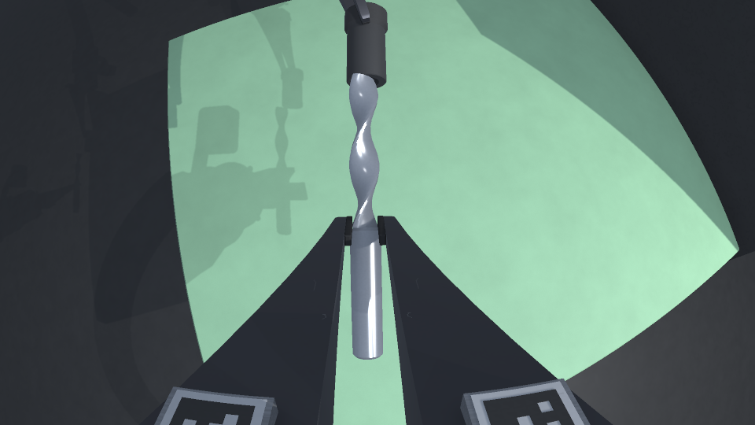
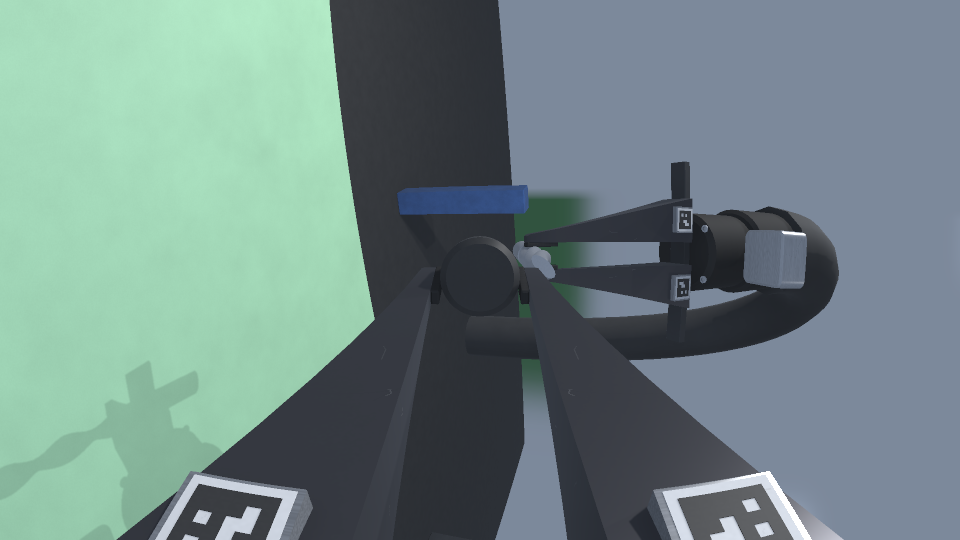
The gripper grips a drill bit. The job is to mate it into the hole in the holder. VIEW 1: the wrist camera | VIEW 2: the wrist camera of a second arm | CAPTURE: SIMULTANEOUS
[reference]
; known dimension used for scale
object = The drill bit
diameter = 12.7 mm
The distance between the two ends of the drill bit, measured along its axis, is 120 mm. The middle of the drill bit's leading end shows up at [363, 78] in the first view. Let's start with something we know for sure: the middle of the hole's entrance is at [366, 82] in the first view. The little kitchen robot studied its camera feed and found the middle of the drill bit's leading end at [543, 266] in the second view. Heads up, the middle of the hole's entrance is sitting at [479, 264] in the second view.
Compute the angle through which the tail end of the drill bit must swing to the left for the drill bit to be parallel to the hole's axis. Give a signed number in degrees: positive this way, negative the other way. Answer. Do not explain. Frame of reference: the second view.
1
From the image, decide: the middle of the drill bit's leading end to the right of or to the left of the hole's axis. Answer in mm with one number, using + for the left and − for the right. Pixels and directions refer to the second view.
-26
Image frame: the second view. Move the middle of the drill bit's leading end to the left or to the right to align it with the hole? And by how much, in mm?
26 mm left
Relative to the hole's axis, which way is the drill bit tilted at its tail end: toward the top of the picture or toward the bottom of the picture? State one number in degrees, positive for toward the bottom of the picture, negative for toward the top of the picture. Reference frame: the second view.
0
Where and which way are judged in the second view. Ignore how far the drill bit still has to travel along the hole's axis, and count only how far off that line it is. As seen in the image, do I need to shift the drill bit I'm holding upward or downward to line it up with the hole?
upward
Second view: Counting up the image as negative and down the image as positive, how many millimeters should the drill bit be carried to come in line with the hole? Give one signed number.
-2 mm
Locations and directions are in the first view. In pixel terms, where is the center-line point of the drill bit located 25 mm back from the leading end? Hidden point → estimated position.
[363, 131]
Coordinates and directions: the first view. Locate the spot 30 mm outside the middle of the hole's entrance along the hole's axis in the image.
[367, 137]
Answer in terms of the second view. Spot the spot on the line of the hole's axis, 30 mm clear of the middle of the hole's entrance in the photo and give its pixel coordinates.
[479, 259]
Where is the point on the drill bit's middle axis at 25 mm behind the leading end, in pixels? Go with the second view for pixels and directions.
[537, 261]
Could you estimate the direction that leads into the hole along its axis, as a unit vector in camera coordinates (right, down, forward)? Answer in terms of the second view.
[0.00, 0.10, -1.00]
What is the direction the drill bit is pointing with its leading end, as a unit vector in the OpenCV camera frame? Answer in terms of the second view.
[-0.02, 0.10, -1.00]
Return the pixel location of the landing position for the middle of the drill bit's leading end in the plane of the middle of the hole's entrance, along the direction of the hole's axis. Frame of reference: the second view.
[546, 268]
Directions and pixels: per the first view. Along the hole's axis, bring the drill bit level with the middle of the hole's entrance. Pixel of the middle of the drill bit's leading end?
[363, 59]
